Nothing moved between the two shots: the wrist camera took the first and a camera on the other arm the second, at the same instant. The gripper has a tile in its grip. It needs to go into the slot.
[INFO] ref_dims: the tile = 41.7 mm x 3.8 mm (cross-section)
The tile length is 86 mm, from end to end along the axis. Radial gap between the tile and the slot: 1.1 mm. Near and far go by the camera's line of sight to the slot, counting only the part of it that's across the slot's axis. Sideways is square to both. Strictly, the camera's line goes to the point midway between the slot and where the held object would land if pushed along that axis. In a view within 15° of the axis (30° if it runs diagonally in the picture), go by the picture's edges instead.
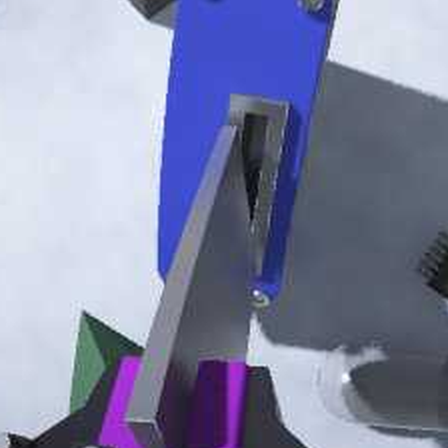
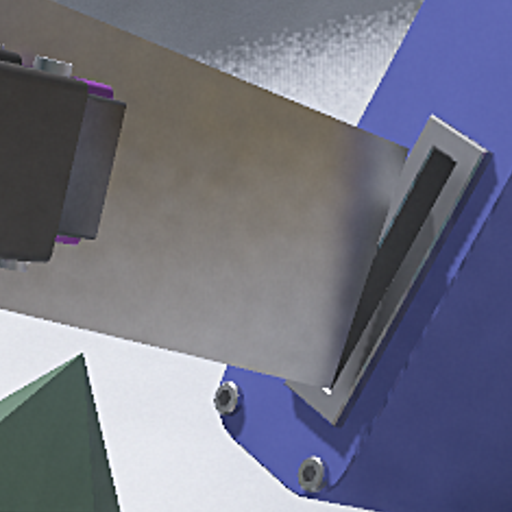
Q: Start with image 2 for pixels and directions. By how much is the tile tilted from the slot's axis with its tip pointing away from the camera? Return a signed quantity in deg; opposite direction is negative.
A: 1
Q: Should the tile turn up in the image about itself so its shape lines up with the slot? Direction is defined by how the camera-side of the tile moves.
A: no
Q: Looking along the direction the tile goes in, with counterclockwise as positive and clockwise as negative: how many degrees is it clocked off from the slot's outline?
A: 14°
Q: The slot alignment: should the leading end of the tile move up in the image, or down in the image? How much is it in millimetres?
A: up, 0.5 mm
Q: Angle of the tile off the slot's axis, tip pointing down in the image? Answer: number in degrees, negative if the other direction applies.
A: -1
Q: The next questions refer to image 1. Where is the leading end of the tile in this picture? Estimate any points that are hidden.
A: (240, 201)
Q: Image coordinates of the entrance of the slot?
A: (245, 192)
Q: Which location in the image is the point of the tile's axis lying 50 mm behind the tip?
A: (211, 338)
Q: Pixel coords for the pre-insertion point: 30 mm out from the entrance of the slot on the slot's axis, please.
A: (227, 260)
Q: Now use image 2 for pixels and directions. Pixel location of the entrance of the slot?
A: (380, 270)
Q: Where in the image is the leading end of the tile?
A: (362, 266)
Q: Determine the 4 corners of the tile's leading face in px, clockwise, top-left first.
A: (393, 144), (410, 148), (330, 389), (314, 383)
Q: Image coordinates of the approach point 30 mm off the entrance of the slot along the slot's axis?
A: (254, 226)
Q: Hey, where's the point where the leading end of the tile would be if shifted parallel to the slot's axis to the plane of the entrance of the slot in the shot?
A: (376, 271)
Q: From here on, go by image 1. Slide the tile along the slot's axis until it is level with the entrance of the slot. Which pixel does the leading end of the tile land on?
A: (242, 194)
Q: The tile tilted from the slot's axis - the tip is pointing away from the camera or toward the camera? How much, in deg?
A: 0°
